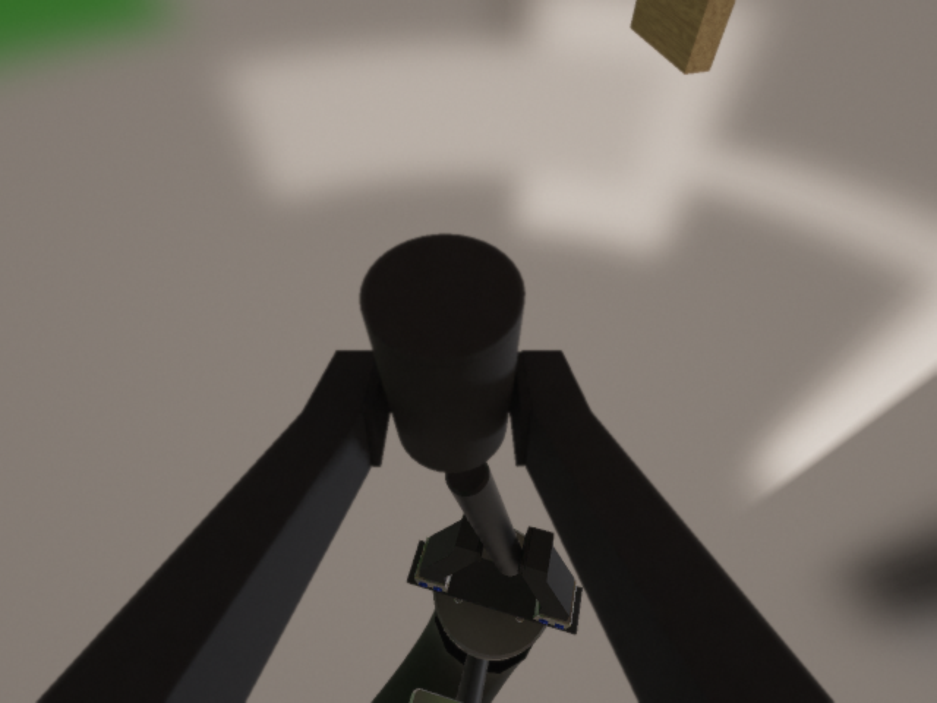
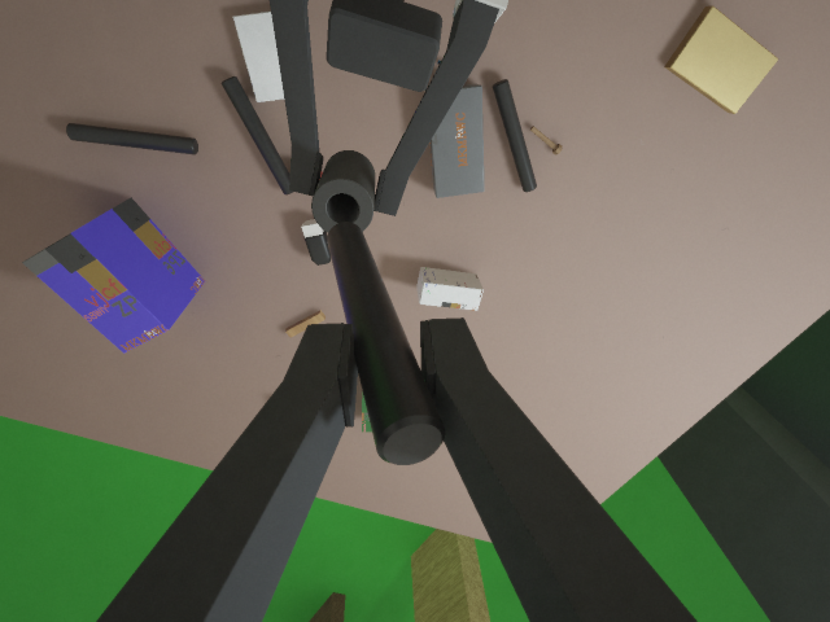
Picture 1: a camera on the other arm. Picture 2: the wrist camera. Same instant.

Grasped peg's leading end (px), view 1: (466, 472)
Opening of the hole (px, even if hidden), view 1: (452, 420)
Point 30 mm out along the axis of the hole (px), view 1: (455, 469)
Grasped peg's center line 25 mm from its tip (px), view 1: (482, 505)
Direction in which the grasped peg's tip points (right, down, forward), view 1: [-0.20, -0.60, -0.77]
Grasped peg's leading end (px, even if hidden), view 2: (345, 238)
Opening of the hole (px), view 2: (342, 209)
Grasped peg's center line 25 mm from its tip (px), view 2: (356, 272)
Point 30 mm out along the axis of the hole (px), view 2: (335, 241)
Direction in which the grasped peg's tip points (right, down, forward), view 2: [-0.26, -0.54, 0.80]
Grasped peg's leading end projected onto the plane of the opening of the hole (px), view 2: (350, 207)
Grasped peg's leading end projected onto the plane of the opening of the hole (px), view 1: (465, 426)
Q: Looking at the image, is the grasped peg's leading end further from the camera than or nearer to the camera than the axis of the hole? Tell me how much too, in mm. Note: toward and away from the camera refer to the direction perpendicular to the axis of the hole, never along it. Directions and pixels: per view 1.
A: 1.6 mm nearer
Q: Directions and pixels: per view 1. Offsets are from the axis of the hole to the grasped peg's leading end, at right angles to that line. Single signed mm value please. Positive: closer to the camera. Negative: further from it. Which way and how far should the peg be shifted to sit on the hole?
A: -1.6
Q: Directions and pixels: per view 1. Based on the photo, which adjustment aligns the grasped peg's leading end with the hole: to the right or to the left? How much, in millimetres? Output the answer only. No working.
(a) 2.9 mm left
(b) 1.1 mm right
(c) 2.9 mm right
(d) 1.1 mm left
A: a
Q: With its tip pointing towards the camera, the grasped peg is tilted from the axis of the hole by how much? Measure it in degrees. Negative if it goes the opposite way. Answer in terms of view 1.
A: -4.2
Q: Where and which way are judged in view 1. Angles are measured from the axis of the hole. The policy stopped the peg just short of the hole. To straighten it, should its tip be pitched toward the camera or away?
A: Its tip should be pitched toward the camera.
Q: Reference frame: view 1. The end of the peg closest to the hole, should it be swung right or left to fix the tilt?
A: It should be swung right.
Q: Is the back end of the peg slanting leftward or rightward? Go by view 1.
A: It slants rightward.
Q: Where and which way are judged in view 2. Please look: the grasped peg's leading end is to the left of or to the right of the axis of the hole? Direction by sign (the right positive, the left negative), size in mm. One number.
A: +3.0
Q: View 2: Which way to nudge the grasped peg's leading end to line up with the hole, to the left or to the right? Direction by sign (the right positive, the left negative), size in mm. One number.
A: -3.0
